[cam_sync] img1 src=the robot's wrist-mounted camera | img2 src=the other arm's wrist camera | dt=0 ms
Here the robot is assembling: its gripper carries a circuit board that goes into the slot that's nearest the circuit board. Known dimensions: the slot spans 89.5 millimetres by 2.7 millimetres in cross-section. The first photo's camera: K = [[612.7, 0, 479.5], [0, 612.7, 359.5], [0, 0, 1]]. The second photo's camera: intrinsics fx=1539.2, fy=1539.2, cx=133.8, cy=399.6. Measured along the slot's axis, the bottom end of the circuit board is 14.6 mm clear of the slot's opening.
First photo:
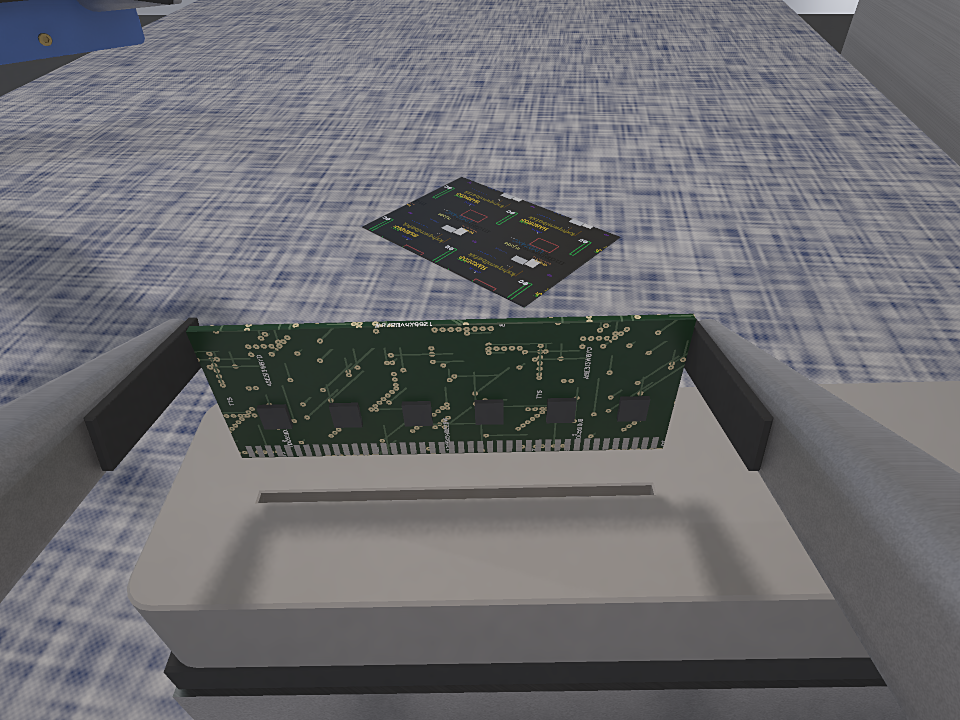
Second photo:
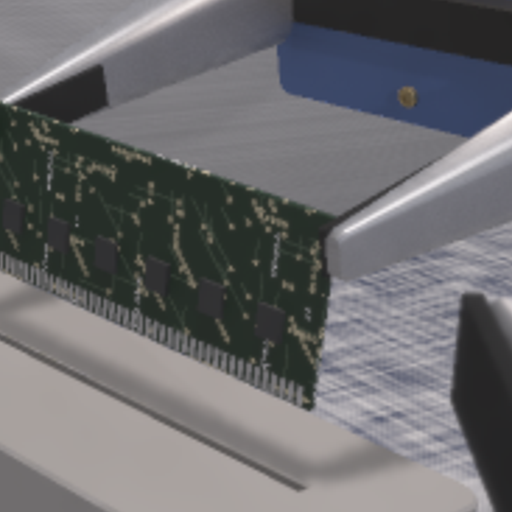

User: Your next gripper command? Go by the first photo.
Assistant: It's lined up and straight, so guide it straight in.
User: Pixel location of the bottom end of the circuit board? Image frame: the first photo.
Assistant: [451, 451]
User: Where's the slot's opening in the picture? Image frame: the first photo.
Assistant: [455, 492]
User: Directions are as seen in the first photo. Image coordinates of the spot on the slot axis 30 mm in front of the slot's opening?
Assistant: [446, 399]
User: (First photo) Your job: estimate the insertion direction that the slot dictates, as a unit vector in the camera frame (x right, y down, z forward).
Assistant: [0.03, 0.75, 0.66]
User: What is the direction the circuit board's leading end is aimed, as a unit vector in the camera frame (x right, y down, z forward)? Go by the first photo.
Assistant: [0.03, 0.75, 0.66]
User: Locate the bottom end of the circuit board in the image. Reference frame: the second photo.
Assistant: [136, 330]
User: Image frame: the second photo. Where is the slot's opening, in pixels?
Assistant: [130, 401]
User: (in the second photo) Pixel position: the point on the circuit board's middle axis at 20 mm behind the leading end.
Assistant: [143, 230]
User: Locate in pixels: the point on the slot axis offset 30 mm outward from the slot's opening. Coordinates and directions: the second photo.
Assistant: [141, 254]
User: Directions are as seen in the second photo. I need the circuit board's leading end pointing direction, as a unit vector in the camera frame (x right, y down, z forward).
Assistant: [-0.07, 0.91, 0.40]
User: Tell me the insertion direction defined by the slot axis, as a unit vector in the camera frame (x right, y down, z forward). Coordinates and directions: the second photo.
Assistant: [-0.07, 0.91, 0.40]
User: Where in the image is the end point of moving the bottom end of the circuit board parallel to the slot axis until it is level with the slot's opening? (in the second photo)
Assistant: [130, 401]
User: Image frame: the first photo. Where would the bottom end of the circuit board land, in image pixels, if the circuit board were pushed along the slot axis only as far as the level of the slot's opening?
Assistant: [455, 493]
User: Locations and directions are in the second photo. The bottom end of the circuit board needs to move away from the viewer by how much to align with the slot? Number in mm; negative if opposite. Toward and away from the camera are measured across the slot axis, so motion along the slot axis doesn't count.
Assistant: 0
